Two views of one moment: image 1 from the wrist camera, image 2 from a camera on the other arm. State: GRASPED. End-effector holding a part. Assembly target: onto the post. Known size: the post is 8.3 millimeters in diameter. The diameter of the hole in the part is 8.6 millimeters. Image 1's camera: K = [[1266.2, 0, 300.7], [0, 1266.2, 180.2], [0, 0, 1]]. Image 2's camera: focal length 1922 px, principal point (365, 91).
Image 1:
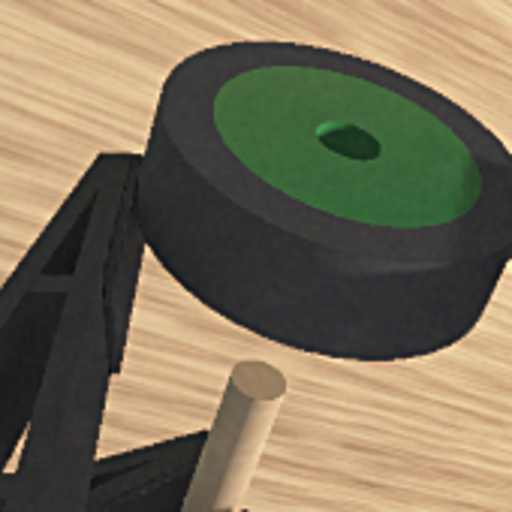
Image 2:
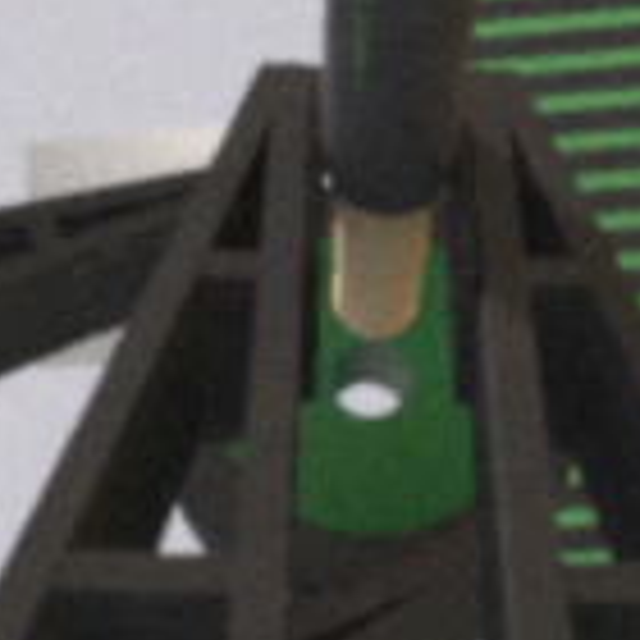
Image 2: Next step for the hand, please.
It's lined up and straight, so push it straight on.
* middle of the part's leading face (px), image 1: (313, 237)
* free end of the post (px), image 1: (259, 379)
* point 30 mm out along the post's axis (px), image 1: (321, 213)
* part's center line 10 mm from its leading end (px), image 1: (335, 176)
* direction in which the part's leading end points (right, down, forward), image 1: [-0.29, 0.80, 0.52]
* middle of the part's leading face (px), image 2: (370, 378)
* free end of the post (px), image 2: (376, 298)
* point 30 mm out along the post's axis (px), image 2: (368, 389)
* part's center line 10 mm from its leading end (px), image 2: (368, 404)
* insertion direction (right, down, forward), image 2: [0.02, -0.44, -0.90]
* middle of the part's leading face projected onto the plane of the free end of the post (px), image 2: (377, 297)
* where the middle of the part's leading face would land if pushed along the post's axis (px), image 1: (259, 379)
